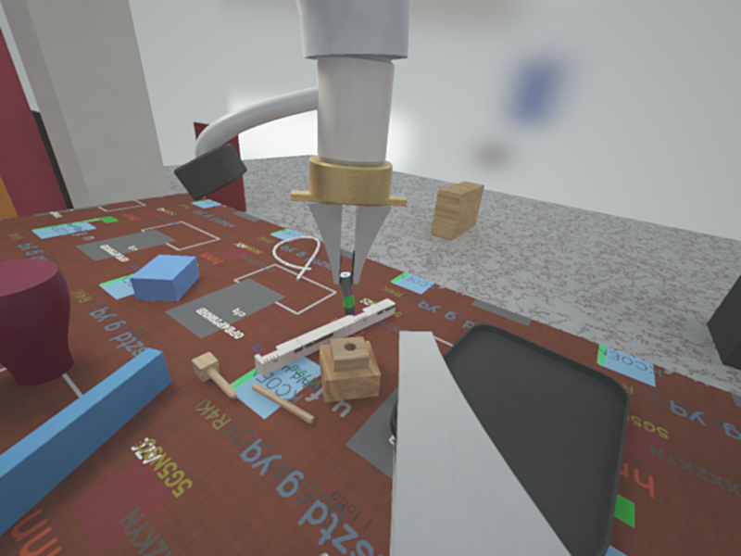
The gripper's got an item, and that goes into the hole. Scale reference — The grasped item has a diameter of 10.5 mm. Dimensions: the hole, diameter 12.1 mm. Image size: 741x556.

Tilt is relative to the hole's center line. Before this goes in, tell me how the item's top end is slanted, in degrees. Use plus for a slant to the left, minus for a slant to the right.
+9°
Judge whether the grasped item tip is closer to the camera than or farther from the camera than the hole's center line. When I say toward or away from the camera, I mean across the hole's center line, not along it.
Farther
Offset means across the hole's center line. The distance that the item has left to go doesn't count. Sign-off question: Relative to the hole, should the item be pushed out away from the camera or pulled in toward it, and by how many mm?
In toward the camera, 17.4 mm
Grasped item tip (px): (350, 313)
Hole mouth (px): (350, 346)
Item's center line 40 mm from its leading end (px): (345, 278)
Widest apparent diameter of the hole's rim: 12 px
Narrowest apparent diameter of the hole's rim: 8 px
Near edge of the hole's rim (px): (350, 350)
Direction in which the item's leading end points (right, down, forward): [0.07, 0.87, 0.49]
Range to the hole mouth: 33.6 cm
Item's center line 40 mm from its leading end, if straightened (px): (352, 277)
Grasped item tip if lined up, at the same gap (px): (351, 323)
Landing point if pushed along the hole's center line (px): (348, 335)
